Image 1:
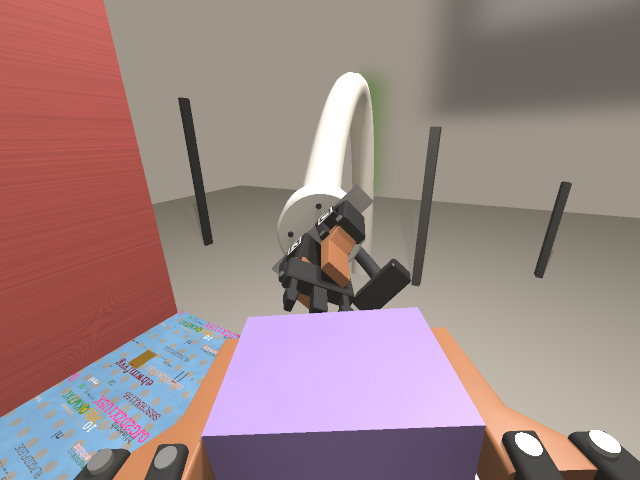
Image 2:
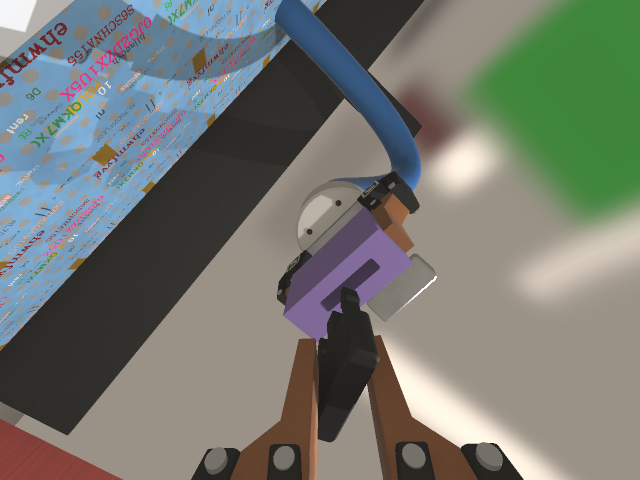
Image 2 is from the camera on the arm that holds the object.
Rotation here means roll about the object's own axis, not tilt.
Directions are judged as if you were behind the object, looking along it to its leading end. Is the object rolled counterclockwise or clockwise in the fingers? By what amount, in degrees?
clockwise, 24.1°
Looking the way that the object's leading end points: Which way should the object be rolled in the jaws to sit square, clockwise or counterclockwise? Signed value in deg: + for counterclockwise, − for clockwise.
24.1
